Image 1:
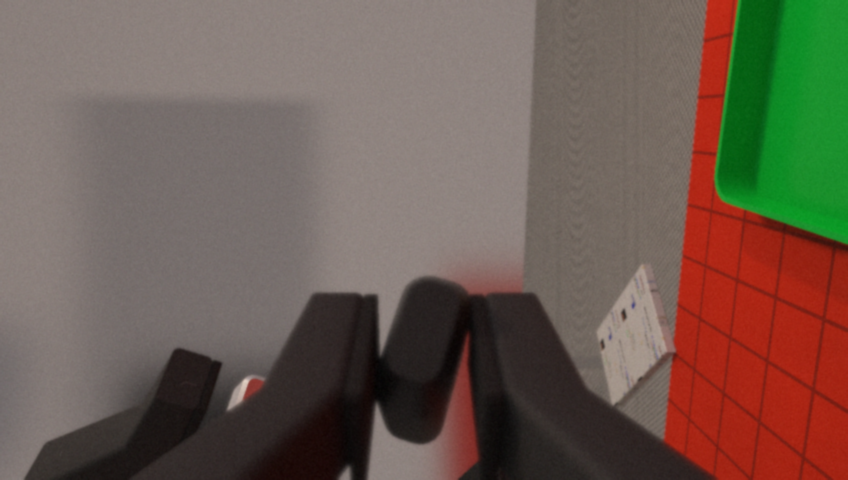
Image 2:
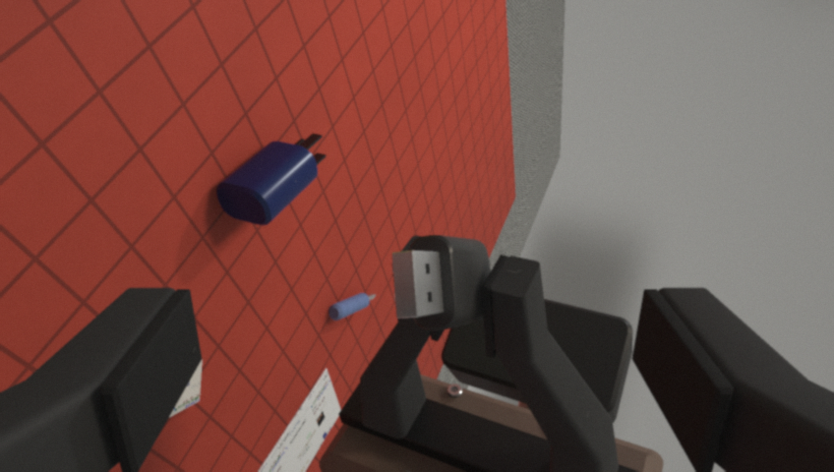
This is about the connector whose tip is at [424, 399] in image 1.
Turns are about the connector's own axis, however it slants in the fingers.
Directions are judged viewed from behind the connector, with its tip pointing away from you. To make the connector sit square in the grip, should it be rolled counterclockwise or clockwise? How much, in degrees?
Counterclockwise, 17°
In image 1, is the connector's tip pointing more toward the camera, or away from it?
Away
